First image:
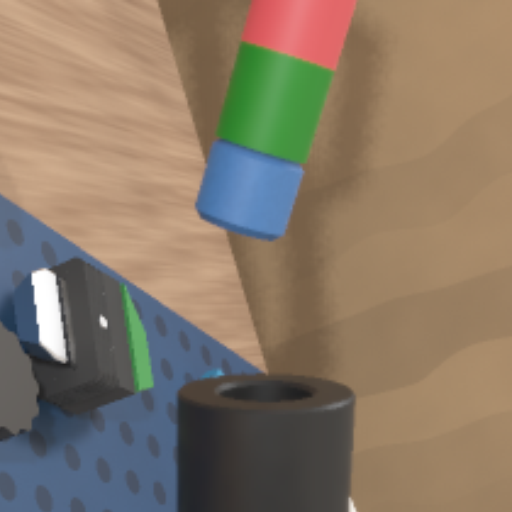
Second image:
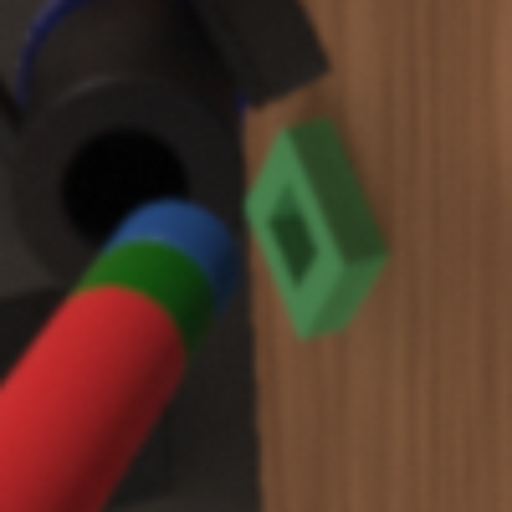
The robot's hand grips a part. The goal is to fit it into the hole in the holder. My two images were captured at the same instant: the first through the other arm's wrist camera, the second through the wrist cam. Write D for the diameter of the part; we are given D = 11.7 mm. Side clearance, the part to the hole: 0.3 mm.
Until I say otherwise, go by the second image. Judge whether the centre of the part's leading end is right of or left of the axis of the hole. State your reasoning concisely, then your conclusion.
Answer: Leading end at (179, 259), hole at (127, 192)
Gap along the axis ≈ 19.7 mm
Pushed straight in, it lands at (177, 198)
Its miss has a component of 50.6 px right
Scale that way ≈ 10.33 px/mm
Offset = 50.6 / 10.33 = 4.9 mm
Final answer: right
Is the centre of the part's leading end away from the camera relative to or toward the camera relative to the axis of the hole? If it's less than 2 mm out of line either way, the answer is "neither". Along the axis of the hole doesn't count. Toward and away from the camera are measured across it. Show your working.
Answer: The second image: leading end at (179, 259), hole at (127, 192)
The first image: leading end at (237, 228), hole at (265, 390)
Let g be the gap along the axis, d the offset away from the second image's camera, and s the offset to the right in the second image
s ≈ 4.9 mm
In the second image it looks 5.9 mm out along the axis: 0.27 g + 0.96 d - 0.03 s = 5.9
In the first image it looks 19.9 mm out along the axis: 0.98 g + 0.19 d + 0.09 s = 19.9
Solving: g = 19.7 mm, d = 0.8 mm
Final answer: neither
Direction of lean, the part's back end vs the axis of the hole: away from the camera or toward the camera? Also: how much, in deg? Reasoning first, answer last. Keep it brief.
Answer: Leading end at (179, 259)
30 mm back along its center line: (82, 400)
If it were straight, that would be at (181, 371)
The difference has a component of 34.5 px away from the camera
At about 11.67 px/mm, that's 34.5 / 11.67 = 3.0 mm
Its back end leans asin(3.0 / 30) = 6° that way, so its leading end points toward the camera
Final answer: 6° away
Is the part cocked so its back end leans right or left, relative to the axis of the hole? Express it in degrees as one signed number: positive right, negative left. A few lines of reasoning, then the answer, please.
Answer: Leading end at (179, 259)
30 mm back along its center line: (82, 400)
If it were straight, that would be at (181, 371)
The difference has a component of 99.5 px left
At about 12.55 px/mm, that's 99.5 / 12.55 = 7.9 mm
Its back end leans asin(7.9 / 30) = 15° that way, so its leading end points right
Final answer: -15
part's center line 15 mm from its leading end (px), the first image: (274, 103)
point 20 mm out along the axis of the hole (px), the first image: (269, 228)
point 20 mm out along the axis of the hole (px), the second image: (124, 252)
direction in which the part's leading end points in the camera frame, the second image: [0.40, -0.48, 0.78]
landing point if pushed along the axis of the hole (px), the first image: (234, 385)
